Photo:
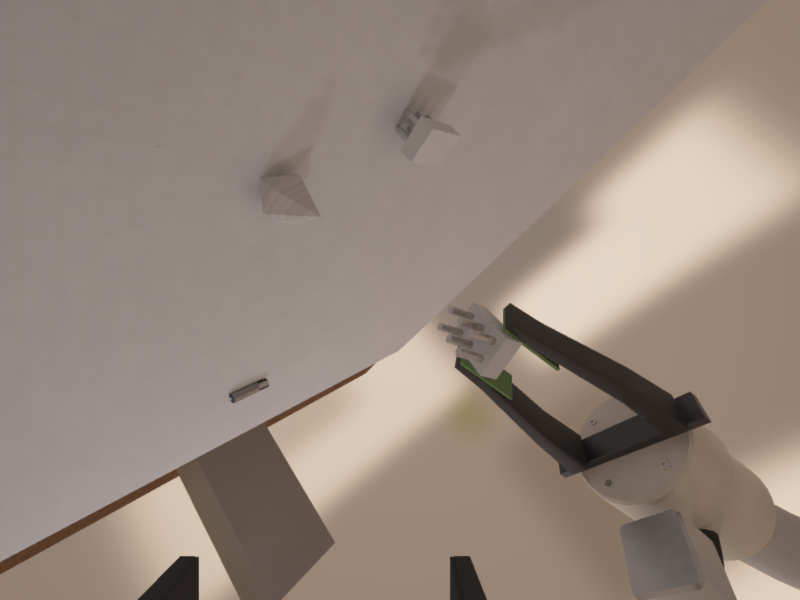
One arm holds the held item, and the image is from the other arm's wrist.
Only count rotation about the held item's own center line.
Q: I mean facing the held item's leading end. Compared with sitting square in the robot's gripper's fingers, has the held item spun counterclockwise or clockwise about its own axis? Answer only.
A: Counterclockwise

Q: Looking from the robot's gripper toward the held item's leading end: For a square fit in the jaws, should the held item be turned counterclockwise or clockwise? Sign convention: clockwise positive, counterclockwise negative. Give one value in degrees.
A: -19

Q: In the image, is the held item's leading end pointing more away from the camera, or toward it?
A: Toward
